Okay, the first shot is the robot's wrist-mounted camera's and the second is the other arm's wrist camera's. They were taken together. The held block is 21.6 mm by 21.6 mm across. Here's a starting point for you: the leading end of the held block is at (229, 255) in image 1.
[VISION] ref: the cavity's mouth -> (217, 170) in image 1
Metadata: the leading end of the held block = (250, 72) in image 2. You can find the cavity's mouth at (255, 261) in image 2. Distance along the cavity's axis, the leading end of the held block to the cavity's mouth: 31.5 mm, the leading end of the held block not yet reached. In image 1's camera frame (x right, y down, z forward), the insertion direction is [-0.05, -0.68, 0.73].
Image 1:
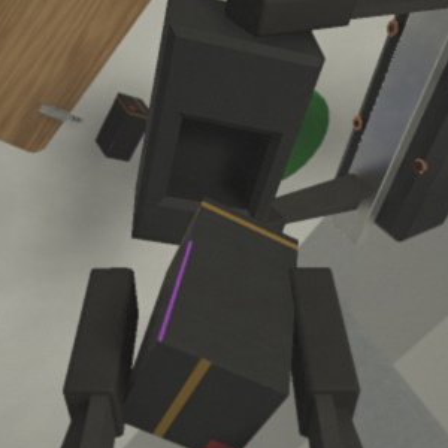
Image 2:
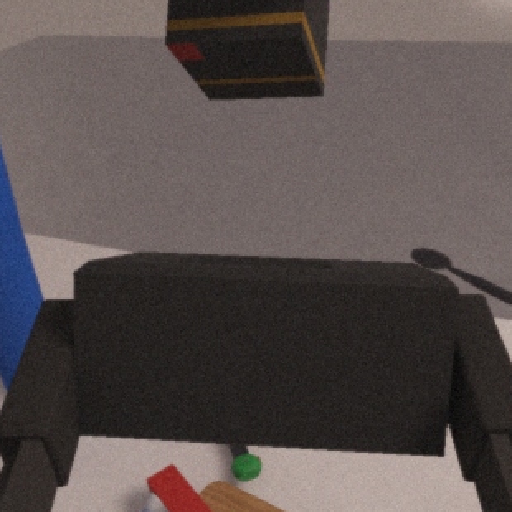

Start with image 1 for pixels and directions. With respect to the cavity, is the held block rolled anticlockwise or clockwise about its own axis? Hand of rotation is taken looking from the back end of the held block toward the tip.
Clockwise
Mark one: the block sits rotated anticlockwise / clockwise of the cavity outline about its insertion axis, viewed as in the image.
clockwise
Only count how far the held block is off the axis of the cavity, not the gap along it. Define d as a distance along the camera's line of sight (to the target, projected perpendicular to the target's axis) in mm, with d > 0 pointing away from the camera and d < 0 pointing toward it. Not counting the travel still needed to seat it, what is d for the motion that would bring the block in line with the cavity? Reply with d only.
-2.3
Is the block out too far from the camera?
Yes
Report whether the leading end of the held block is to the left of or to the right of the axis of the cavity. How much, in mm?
Right, 0.7 mm
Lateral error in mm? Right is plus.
0.7 mm
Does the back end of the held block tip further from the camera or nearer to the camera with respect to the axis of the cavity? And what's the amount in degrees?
Nearer, 4.9°
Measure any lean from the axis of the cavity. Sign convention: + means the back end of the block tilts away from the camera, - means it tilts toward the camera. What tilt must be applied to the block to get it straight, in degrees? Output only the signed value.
+4.9
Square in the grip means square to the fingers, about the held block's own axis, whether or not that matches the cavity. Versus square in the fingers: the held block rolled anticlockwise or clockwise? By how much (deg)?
Clockwise, 24.0°
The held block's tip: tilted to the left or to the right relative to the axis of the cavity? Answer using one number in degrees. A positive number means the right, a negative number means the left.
+10.9
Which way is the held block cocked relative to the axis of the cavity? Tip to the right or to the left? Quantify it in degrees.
Right, 10.9°
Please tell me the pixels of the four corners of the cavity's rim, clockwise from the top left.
(182, 121), (272, 139), (247, 214), (165, 200)
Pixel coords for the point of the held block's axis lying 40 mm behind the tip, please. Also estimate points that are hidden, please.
(199, 395)
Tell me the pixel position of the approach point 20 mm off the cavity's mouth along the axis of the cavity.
(222, 216)
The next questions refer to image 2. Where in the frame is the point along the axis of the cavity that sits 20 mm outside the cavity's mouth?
(259, 145)
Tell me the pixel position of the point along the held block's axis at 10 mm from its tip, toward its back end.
(254, 14)
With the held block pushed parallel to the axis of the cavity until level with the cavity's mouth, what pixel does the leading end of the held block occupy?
(244, 261)
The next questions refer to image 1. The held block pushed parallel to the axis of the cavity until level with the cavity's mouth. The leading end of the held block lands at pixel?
(220, 178)
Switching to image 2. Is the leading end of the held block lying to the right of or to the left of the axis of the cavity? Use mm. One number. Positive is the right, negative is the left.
-2.1
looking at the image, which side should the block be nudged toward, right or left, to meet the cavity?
right
